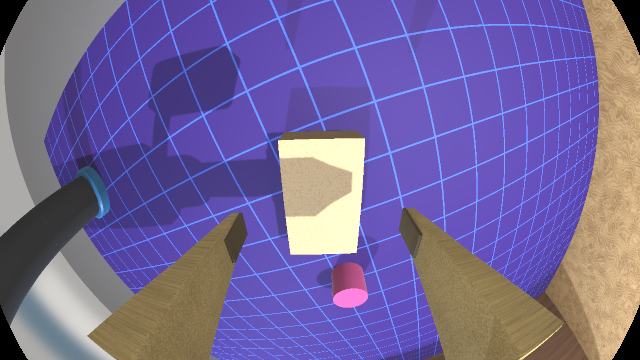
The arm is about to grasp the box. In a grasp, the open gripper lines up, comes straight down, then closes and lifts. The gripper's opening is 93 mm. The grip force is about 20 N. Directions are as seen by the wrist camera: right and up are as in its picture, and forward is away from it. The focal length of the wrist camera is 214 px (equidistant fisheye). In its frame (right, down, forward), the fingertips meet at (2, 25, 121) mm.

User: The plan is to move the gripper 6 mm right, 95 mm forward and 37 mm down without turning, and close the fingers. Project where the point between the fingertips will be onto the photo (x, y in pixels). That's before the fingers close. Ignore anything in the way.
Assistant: (327, 239)

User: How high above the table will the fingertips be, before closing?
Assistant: 22 mm

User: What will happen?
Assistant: It's held firmly, and lifts cleanly.
